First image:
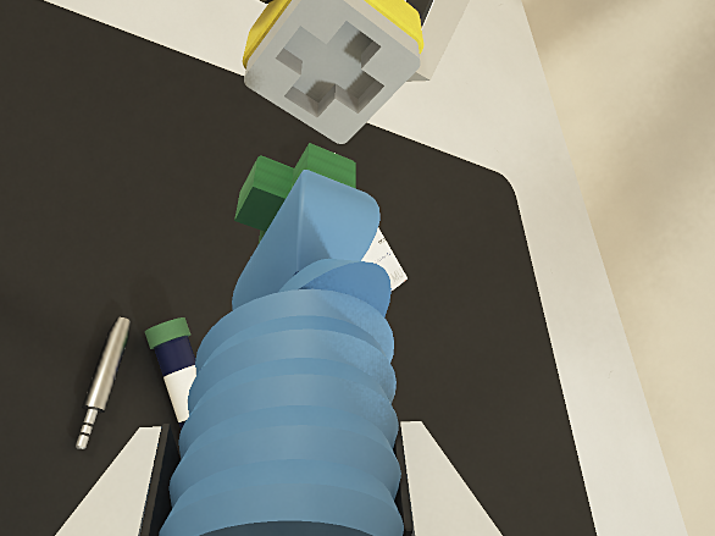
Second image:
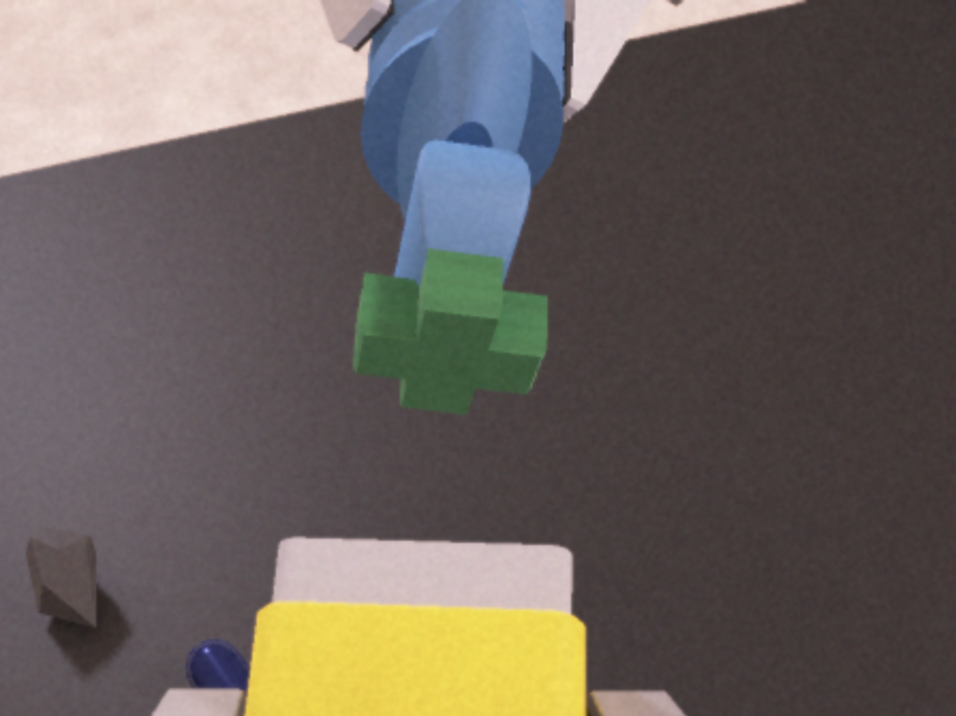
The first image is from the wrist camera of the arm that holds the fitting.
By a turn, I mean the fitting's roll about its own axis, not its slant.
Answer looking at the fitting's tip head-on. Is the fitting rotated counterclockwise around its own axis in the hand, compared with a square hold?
yes

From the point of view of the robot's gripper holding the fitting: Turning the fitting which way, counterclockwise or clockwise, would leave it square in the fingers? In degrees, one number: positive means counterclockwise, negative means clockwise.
26
